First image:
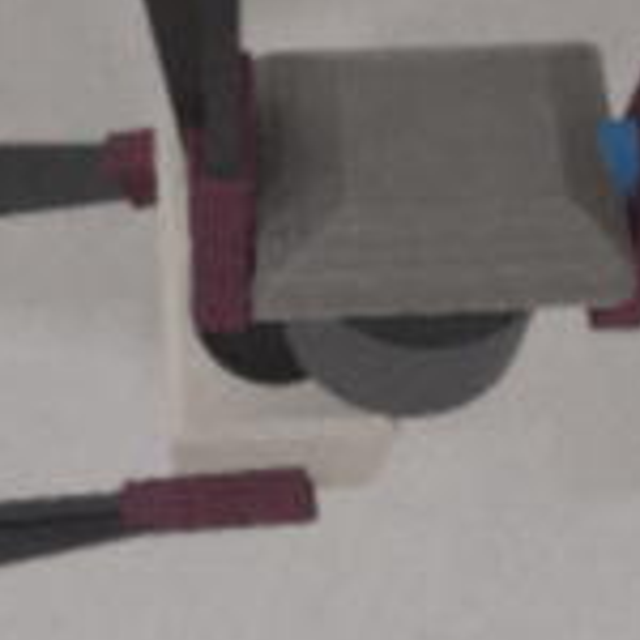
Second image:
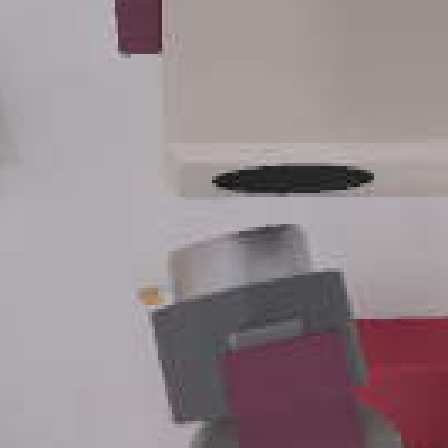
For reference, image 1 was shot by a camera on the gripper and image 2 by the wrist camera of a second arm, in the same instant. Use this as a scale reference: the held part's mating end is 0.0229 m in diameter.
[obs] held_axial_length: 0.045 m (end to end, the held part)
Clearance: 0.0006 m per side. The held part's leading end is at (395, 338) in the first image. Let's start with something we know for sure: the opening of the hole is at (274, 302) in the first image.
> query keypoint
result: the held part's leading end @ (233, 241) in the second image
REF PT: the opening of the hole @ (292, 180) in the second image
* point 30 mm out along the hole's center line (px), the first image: (288, 220)
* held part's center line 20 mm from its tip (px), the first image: (415, 257)
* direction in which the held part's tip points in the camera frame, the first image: [-0.02, 0.28, 0.96]
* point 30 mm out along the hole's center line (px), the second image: (296, 385)
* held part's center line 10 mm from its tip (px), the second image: (247, 301)
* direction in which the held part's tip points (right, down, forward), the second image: [-0.22, -0.97, 0.09]
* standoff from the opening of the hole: 7.0 mm
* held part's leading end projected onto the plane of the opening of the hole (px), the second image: (233, 198)
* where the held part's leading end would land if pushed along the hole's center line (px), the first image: (388, 353)

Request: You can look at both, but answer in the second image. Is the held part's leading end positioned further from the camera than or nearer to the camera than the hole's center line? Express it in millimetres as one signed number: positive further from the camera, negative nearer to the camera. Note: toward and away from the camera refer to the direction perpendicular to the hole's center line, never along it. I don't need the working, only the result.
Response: 14.9

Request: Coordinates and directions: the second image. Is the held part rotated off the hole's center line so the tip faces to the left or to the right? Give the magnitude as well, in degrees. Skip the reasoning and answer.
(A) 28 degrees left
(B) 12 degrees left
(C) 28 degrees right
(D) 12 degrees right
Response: B

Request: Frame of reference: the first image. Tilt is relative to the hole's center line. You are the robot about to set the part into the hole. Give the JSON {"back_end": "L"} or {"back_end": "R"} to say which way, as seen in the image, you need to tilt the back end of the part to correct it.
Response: {"back_end": "R"}

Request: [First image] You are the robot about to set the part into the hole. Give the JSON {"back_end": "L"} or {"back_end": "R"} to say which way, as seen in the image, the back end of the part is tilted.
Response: {"back_end": "L"}
